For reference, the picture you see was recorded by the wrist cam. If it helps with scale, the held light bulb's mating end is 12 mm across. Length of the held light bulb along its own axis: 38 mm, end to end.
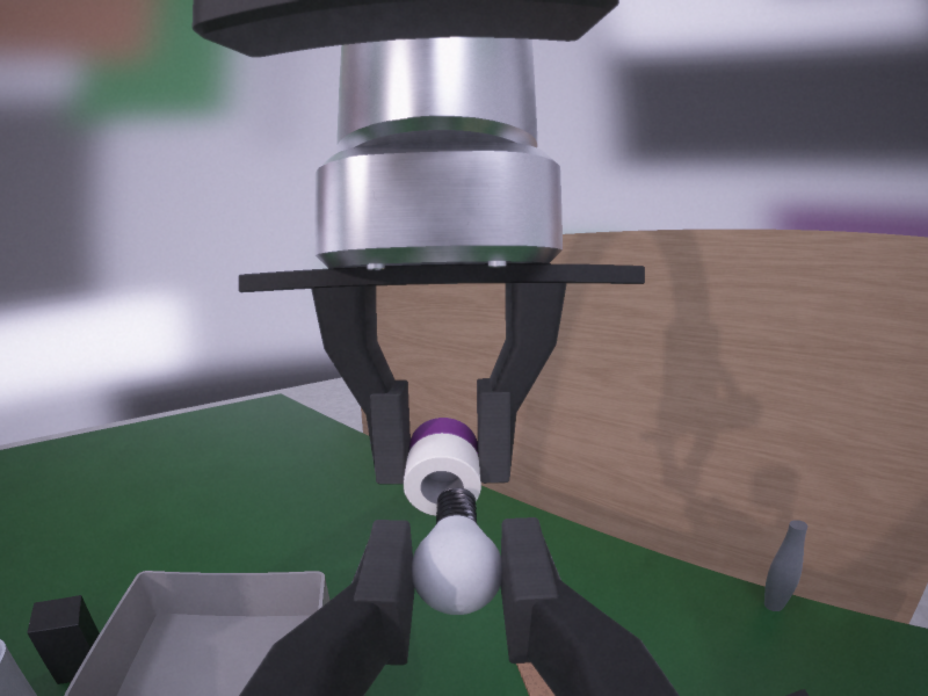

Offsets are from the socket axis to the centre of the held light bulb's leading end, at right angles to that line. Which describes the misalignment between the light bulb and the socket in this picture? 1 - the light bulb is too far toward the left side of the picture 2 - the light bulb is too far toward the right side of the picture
2

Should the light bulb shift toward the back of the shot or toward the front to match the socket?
Toward the front

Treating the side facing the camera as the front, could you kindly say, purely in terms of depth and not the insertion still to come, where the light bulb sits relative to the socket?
Behind it

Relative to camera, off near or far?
Far

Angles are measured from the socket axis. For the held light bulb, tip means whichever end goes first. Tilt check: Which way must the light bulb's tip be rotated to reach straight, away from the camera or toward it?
The tip must be rotated 6.5° away from the camera.

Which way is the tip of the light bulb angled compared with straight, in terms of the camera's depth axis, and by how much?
Toward the camera, 6.5°

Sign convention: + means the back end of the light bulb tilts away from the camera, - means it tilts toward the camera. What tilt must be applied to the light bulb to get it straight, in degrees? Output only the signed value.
-6.5
